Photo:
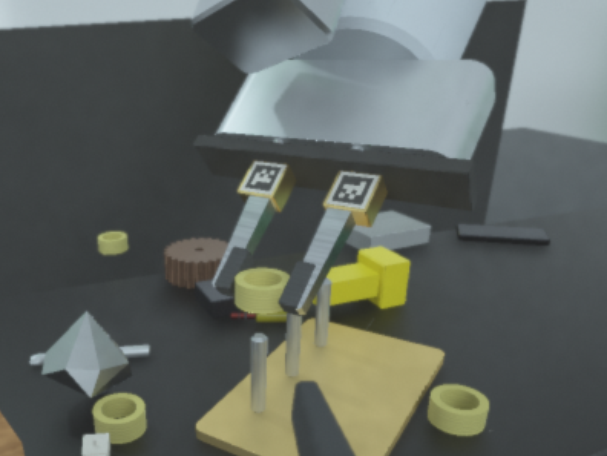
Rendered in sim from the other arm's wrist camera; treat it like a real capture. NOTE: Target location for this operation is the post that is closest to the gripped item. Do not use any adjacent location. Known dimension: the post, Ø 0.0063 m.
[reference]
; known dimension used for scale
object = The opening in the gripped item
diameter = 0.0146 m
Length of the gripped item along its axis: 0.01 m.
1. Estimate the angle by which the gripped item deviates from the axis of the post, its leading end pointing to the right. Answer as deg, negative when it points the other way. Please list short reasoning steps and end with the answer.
Leading end at (262, 302)
10 mm back along its center line: (262, 278)
If it were straight, that would be at (262, 278)
The difference has a component of 0.1 px to the right
At about 2.65 px/mm, that's 0.1 / 2.65 = 0.0 mm
Its top leans asin(0.0 / 10) = 0° that way
Answer: 0

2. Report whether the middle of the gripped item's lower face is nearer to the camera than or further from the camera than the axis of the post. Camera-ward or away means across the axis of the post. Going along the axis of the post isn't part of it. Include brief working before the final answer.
Leading end at (262, 302), post at (259, 335)
Gap along the axis ≈ 10.4 mm
Pushed straight on, it lands at (261, 325)
Its miss has a component of 9.8 px further from the camera
Scale that way ≈ 1.22 px/mm
Offset = 9.8 / 1.22 = 8.0 mm
Answer: further
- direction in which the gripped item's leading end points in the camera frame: [0.05, 0.89, 0.44]
